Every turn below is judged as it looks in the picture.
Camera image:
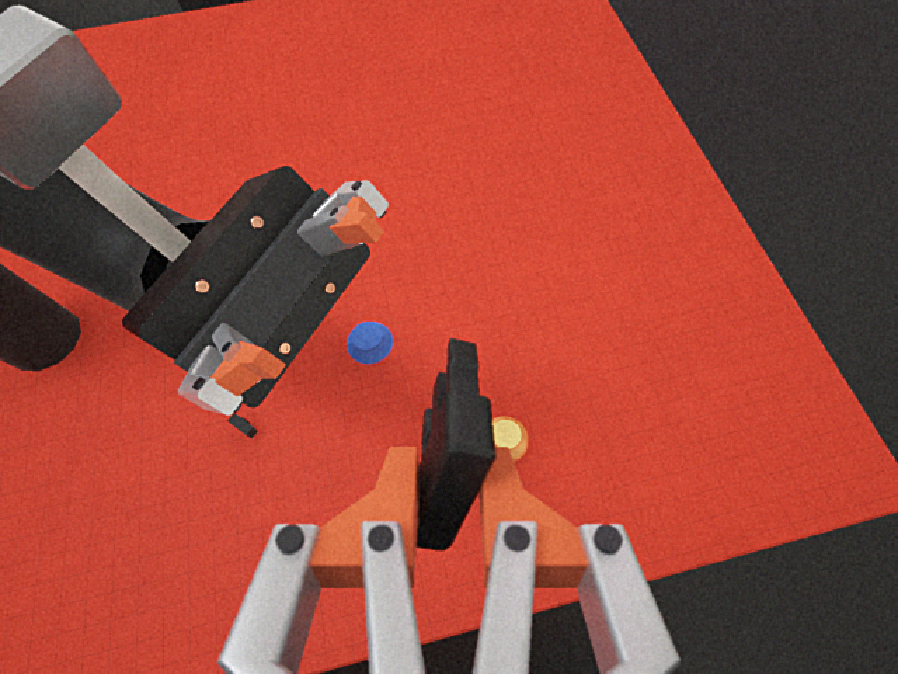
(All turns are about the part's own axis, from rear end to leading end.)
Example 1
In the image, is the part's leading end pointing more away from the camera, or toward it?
away
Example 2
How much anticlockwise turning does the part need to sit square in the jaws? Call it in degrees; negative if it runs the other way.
16
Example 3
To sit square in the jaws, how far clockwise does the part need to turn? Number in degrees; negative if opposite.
-16
